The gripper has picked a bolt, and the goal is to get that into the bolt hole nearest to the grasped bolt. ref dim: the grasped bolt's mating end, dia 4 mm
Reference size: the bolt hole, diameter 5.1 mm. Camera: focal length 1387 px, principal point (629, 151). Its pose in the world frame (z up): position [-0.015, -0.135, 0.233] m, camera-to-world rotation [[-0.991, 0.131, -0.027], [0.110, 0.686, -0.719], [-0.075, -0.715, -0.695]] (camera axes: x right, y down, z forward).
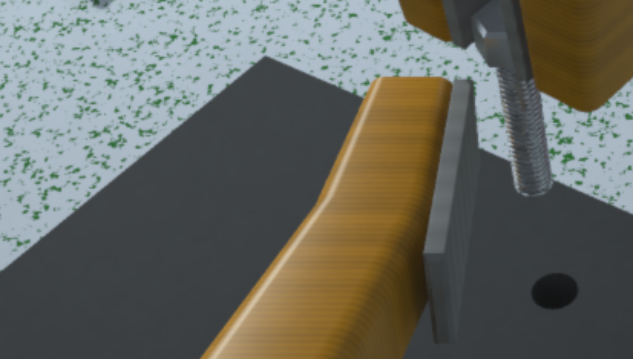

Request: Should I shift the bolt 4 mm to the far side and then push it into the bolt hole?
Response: No. That move goes the wrong way. Move the bolt 4 mm to the near side. Then guide it straight in.
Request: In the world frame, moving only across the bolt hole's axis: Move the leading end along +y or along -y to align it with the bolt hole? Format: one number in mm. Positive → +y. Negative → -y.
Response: 4
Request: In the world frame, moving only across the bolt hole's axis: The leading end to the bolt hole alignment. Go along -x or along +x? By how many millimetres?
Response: 0 mm
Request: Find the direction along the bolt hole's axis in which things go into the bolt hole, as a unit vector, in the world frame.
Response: [0.00, 0.00, -1.00]
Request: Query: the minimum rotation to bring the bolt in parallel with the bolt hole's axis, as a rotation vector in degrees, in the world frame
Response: [-2, 1, 0]
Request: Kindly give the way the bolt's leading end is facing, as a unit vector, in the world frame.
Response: [0.02, 0.03, -1.00]
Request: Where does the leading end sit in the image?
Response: (534, 184)
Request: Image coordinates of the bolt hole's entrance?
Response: (554, 291)
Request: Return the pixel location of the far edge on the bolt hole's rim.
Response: (551, 273)
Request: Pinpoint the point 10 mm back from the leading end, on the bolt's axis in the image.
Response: (522, 110)
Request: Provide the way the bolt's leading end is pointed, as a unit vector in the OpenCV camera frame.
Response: [0.06, 0.74, 0.67]
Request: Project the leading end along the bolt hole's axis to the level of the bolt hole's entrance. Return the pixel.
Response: (547, 262)
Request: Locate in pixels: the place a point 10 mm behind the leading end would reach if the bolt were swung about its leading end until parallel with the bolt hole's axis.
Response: (521, 112)
